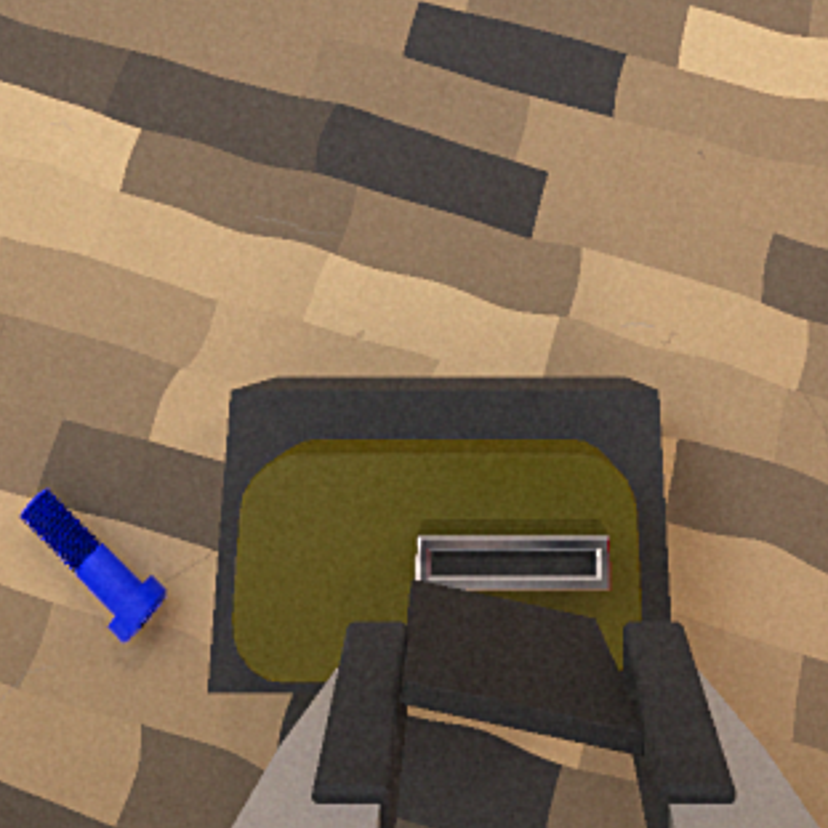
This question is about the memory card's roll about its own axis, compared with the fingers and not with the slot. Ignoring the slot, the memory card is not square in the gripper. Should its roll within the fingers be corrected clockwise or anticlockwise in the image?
Anticlockwise
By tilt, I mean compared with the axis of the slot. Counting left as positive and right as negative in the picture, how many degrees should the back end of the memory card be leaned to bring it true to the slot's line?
2.7°
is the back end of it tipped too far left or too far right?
right
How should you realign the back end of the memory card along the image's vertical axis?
Tilt it up
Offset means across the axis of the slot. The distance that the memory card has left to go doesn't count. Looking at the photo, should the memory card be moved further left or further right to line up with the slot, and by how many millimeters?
Further right, 2 mm
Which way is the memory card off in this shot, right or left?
It's off to the left.
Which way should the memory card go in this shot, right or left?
It should go right.
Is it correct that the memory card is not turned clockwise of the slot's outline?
No
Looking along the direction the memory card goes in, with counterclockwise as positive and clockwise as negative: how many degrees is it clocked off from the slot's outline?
-11.5°
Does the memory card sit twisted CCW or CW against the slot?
It sits twisted 11.5° CW.
